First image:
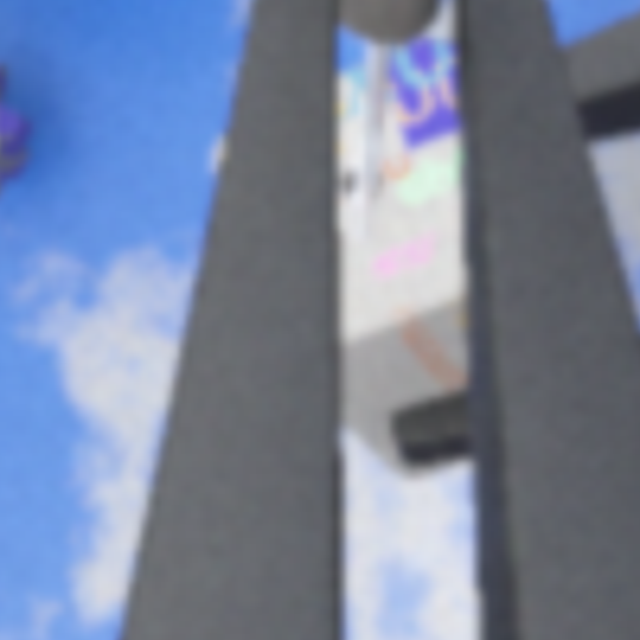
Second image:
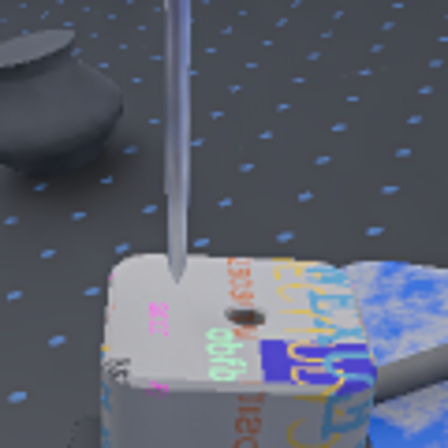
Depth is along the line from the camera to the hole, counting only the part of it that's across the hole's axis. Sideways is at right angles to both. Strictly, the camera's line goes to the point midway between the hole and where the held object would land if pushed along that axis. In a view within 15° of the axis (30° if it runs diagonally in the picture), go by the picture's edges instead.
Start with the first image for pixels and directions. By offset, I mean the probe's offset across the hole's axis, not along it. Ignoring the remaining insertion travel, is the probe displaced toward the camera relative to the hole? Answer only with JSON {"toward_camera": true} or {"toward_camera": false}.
{"toward_camera": true}
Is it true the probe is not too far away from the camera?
Yes
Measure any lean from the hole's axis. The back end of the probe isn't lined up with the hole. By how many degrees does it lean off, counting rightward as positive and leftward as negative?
+20°
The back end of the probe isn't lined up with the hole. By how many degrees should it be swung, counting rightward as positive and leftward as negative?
-20°
